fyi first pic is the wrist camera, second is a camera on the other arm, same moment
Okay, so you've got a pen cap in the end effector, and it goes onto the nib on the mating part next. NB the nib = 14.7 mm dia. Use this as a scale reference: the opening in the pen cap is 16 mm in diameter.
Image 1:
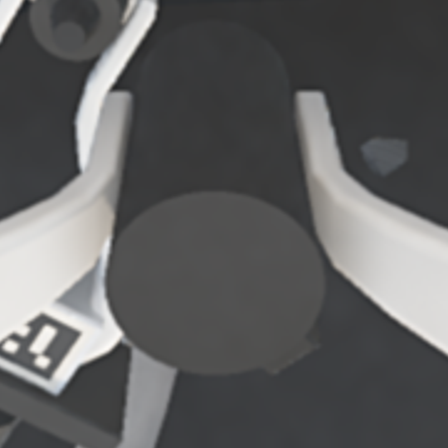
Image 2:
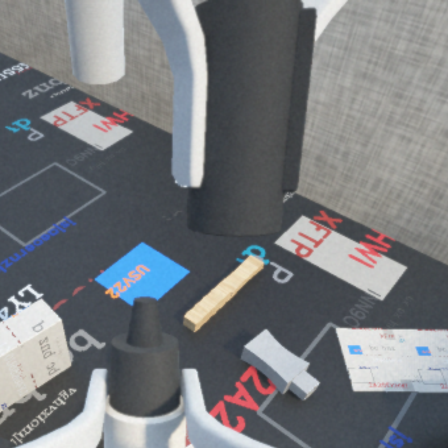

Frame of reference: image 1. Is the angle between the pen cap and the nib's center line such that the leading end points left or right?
right
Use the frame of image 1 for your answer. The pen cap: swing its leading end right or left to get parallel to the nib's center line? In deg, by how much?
2° left
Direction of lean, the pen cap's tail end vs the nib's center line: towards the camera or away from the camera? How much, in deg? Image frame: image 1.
4° away
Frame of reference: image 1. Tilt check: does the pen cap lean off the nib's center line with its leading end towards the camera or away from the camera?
towards
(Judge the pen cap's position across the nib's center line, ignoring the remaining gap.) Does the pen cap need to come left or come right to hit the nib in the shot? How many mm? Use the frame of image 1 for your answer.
Left, 19.2 mm
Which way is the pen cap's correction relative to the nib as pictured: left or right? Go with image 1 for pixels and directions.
Left
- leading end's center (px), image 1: [213, 89]
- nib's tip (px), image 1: [69, 37]
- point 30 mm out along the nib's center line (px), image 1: [36, 132]
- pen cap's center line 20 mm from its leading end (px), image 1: [213, 175]
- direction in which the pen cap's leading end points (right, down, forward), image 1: [0.01, -0.35, 0.94]
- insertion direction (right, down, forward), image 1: [-0.03, -0.29, 0.96]
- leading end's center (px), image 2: [232, 228]
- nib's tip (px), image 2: [145, 299]
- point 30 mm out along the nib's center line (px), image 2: [145, 132]
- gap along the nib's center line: 12.7 mm
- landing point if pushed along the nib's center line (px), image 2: [229, 290]
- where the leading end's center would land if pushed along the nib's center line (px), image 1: [209, 53]
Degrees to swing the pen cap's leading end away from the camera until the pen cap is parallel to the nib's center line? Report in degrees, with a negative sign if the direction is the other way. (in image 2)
-4
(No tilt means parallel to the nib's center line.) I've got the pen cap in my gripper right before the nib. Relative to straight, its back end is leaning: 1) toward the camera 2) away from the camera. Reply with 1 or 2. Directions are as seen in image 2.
1
